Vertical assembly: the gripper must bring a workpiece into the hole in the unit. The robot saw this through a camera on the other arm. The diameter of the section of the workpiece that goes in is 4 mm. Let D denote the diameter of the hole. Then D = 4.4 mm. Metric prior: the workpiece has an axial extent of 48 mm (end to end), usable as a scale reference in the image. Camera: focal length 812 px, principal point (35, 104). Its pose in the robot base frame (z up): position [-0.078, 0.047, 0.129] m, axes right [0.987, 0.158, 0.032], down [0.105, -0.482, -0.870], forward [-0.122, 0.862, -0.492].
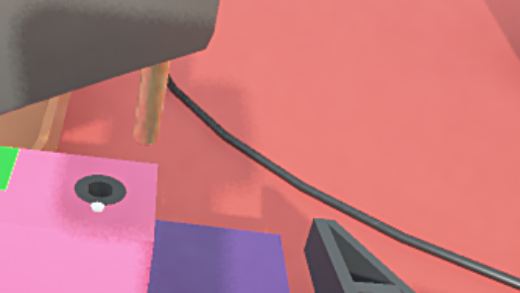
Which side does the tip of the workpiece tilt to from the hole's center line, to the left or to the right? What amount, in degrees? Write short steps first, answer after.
Tip at (145, 140)
10 mm back along its center line: (153, 85)
If it were straight, that would be at (151, 84)
The difference has a component of 1.5 px to the right
At about 6.69 px/mm, that's 1.5 / 6.69 = 0.2 mm
Its tail end leans asin(0.2 / 10) = 1° that way, so its tip points to the left
Final answer: left, 1°

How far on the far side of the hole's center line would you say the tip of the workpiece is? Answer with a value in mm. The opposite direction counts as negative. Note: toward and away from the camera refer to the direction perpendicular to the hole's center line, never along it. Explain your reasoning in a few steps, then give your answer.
Tip at (145, 140), hole at (100, 189)
Gap along the axis ≈ 8.9 mm
Pushed straight in, it lands at (139, 187)
Its miss has a component of 7.0 px further from the camera
Scale that way ≈ 3.55 px/mm
Offset = 7.0 / 3.55 = 2.0 mm
Final answer: 2.0

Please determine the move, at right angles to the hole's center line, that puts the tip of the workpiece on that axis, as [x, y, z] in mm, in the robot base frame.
[-6.3, -2.0, 0.0]

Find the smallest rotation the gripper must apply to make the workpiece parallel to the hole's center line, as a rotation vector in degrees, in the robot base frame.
[-1, -1, 0]

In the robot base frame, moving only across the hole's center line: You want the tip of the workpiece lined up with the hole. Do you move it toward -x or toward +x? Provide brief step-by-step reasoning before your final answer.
Move to the right ≈ -6.3 mm, along [1.00, 0.01, 0.00]
Move further from the camera ≈ -2.0 mm, along [-0.01, 1.00, 0.00]
x: -6.3 × 1.0 + -2.0 × -0.01 = -6.3 mm
Final answer: -x

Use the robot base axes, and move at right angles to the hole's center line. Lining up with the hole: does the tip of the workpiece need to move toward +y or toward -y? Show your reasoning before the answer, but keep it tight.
Move to the right ≈ -6.3 mm, along [1.00, 0.01, 0.00]
Move further from the camera ≈ -2.0 mm, along [-0.01, 1.00, 0.00]
y: -6.3 × 0.01 + -2.0 × 1.0 = -2.1 mm
Final answer: -y

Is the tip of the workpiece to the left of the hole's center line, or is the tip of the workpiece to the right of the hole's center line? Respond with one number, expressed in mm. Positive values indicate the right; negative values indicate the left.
6.3

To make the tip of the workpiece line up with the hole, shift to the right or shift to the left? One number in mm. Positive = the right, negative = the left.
-6.3

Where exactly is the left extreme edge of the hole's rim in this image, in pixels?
(86, 188)

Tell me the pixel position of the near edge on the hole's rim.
(99, 197)

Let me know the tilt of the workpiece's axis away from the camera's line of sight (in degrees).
57°

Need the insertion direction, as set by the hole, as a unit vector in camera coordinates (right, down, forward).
[-0.03, 0.87, 0.49]

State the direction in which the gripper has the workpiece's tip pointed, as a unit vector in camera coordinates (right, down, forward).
[-0.05, 0.85, 0.52]

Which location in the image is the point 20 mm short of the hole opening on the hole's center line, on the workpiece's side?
(109, 79)

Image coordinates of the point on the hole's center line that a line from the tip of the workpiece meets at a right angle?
(104, 143)

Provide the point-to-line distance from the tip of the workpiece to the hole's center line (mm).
6.6 mm
